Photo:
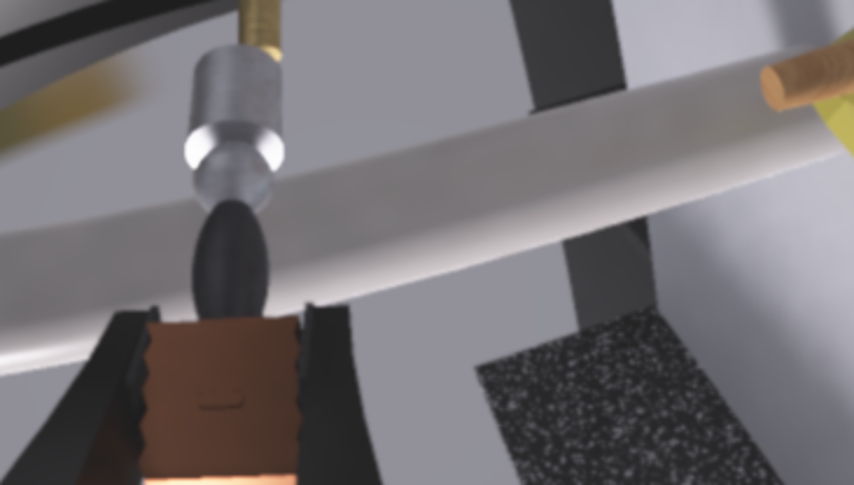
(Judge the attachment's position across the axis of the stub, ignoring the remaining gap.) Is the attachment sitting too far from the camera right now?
No
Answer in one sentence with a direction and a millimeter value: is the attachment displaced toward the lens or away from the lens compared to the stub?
It is displaced 2.3 mm toward the lens.
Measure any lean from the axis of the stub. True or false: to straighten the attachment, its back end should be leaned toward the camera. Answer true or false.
false
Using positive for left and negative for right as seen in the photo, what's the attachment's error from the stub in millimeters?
+4.0 mm
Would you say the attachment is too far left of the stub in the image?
Yes
